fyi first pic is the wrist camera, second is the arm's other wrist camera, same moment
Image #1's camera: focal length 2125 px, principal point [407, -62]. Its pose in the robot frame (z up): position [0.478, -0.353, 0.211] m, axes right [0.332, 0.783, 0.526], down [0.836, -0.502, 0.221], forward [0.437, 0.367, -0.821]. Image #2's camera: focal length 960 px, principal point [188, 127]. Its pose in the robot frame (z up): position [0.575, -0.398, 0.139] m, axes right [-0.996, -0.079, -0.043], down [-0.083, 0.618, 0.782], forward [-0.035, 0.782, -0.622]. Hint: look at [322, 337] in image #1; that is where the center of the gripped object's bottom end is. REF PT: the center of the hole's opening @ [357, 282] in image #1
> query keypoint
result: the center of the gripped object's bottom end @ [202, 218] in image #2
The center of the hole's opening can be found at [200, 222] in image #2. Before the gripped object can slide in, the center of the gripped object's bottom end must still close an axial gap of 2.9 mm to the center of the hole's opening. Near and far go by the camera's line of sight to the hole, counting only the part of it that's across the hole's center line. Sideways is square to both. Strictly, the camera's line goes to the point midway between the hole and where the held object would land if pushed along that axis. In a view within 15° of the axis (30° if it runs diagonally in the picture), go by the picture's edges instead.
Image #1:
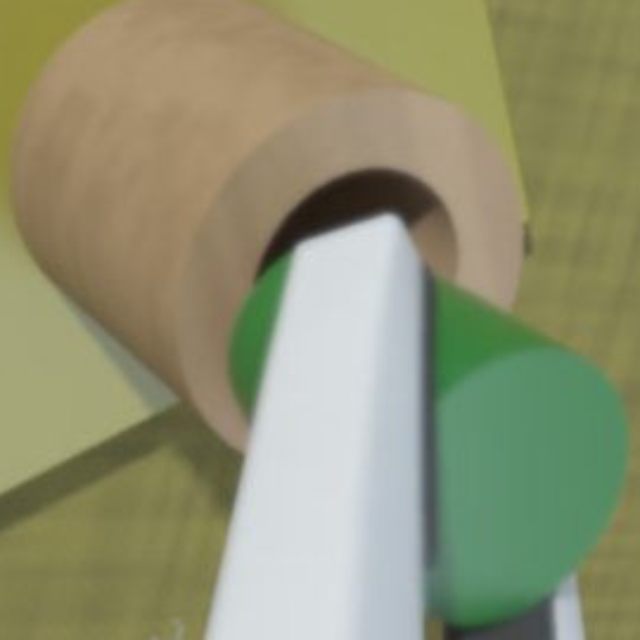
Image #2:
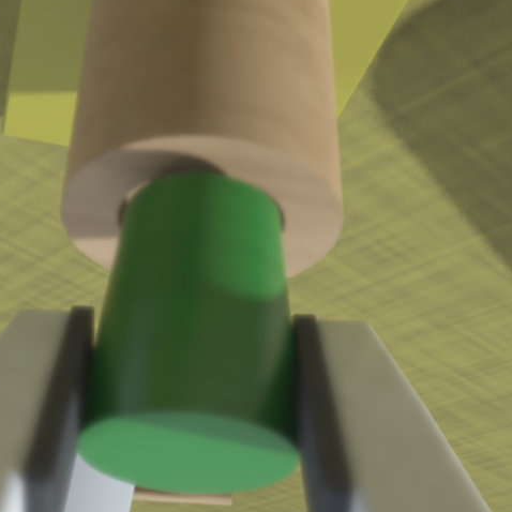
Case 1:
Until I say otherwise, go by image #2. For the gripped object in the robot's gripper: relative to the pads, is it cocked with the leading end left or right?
Right
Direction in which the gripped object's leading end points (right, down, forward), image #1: [-0.53, -0.24, 0.81]
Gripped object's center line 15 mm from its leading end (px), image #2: [193, 353]
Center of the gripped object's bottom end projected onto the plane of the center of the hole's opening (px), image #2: [203, 195]
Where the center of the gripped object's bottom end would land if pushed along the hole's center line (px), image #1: [303, 323]
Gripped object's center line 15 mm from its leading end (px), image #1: [430, 424]
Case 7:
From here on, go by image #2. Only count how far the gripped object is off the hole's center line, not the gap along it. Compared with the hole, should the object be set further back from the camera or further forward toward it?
Further back
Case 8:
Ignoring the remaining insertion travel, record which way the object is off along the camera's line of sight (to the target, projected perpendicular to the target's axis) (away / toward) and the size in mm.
Toward, 5 mm
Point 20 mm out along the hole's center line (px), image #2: [193, 398]
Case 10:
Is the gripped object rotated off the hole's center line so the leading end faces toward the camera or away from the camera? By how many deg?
0.4° away
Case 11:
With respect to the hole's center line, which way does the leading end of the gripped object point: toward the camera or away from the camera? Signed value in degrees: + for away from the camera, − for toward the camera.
0.4
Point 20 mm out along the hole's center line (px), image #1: [505, 385]
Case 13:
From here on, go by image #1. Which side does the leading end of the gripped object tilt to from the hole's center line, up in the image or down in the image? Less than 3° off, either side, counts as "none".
none
